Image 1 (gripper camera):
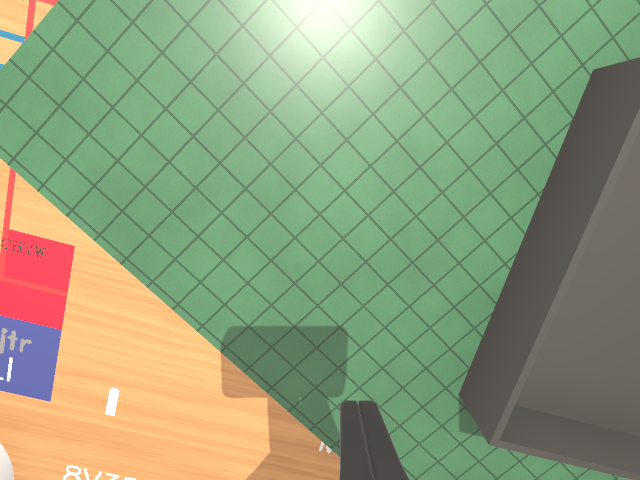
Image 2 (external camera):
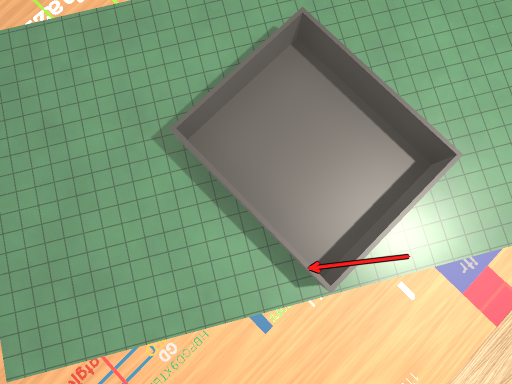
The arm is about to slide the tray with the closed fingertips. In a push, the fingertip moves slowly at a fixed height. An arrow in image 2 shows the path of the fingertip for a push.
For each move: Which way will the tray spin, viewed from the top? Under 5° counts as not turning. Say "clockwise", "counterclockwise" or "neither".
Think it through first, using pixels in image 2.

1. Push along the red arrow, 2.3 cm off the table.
Center of mass: [310, 150]
Path: [407, 256] to [310, 268]
Looking along the push, its line passes 10.8 cm left of the center of mass.
Pushing on the left turns it clockwise.
Answer: clockwise
